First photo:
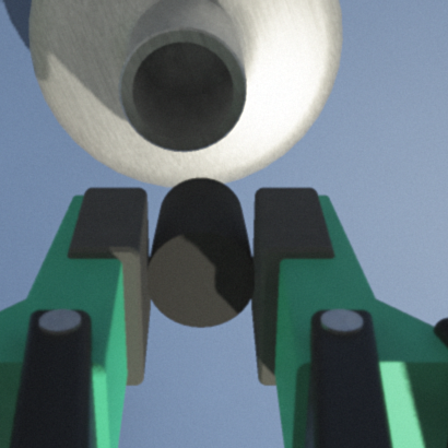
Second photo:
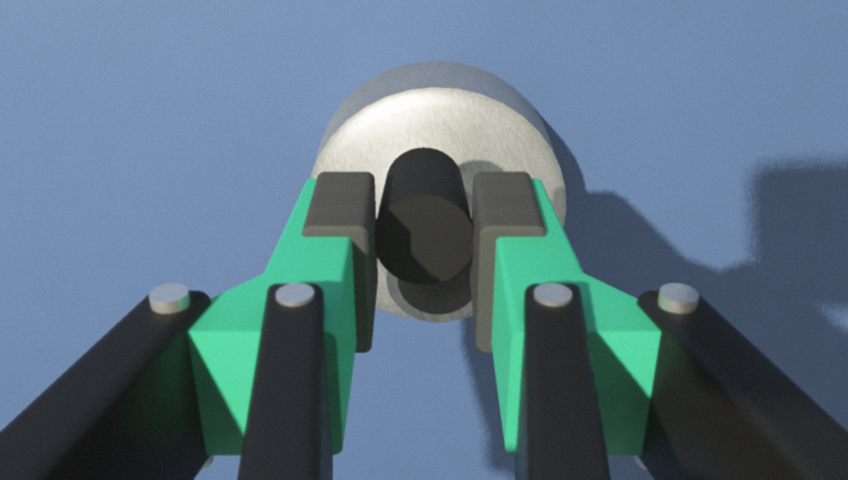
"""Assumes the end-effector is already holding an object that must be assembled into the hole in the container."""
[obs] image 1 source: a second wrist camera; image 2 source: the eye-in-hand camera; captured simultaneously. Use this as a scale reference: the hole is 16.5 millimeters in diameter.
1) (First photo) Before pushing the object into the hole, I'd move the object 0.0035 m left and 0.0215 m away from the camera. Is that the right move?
No. That move goes the wrong way. Shift the object 0.0035 m left and 0.0215 m toward the camera. Then push it straight in.

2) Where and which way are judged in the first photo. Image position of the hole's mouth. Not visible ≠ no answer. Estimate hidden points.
(183, 92)

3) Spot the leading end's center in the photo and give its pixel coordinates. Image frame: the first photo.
(201, 215)

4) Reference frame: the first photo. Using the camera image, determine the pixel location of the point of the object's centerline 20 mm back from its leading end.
(201, 271)

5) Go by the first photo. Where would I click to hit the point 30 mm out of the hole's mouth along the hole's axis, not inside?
(179, 160)

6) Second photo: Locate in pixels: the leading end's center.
(424, 183)

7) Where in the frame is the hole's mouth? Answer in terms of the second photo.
(438, 279)

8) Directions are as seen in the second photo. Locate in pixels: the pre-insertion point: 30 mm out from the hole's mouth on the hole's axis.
(441, 370)

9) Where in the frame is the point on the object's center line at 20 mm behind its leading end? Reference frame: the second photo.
(424, 232)

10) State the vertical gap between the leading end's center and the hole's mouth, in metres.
0.0011 m

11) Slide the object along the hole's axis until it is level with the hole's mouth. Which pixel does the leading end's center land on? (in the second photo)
(424, 180)

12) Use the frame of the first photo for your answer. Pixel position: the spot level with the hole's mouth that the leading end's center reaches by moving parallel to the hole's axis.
(201, 213)

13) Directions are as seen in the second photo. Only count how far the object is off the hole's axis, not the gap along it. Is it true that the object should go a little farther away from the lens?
Yes

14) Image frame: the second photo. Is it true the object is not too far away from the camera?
Yes
